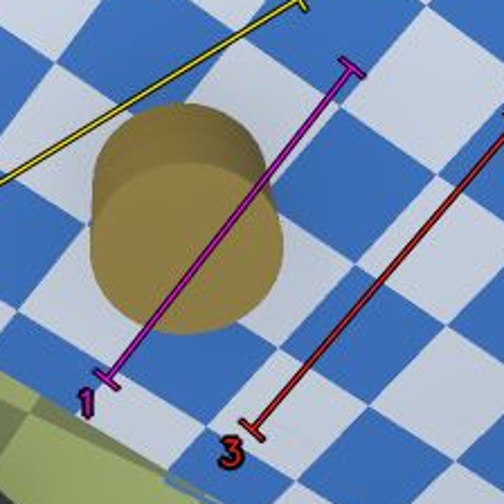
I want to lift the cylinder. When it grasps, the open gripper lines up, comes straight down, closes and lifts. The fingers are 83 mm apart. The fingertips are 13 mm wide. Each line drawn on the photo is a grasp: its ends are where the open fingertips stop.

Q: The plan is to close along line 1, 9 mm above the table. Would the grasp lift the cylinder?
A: Yes.
